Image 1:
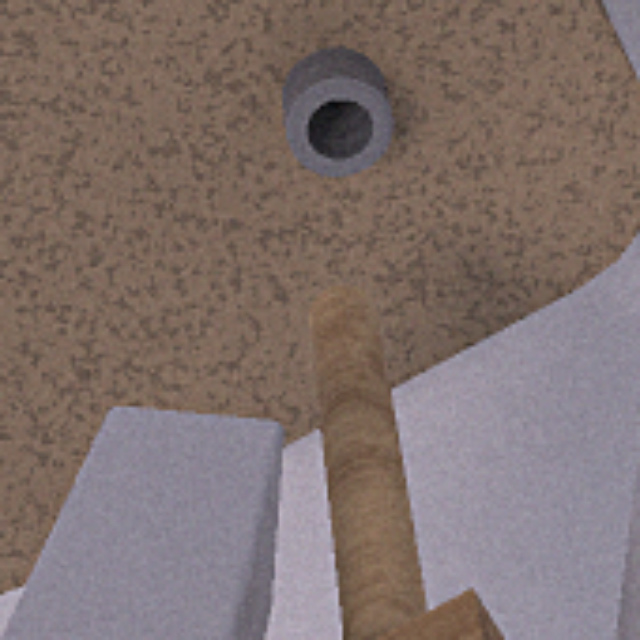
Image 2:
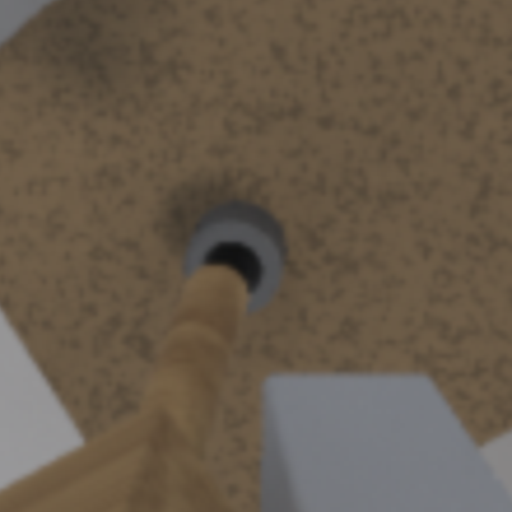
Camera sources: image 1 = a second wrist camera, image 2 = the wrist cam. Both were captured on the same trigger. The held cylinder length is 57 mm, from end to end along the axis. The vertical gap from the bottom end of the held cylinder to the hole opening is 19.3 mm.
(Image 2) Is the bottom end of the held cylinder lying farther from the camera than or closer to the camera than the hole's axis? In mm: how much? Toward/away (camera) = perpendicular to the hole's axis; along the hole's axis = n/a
4.5 mm closer

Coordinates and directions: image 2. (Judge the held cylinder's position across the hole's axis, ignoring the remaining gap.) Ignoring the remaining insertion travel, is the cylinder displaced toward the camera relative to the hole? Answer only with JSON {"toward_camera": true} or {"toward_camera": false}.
{"toward_camera": true}
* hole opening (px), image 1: (340, 129)
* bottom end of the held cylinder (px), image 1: (343, 315)
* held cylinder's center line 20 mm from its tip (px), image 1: (366, 486)
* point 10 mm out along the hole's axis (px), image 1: (349, 190)
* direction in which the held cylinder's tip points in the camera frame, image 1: [-0.15, -0.28, 0.95]
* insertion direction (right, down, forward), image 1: [-0.15, -0.28, 0.95]
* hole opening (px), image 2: (232, 270)
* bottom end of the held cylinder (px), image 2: (215, 295)
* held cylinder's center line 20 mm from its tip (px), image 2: (179, 405)
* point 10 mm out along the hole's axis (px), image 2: (218, 312)
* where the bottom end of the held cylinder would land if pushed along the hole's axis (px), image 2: (242, 215)
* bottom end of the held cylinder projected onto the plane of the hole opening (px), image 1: (325, 186)
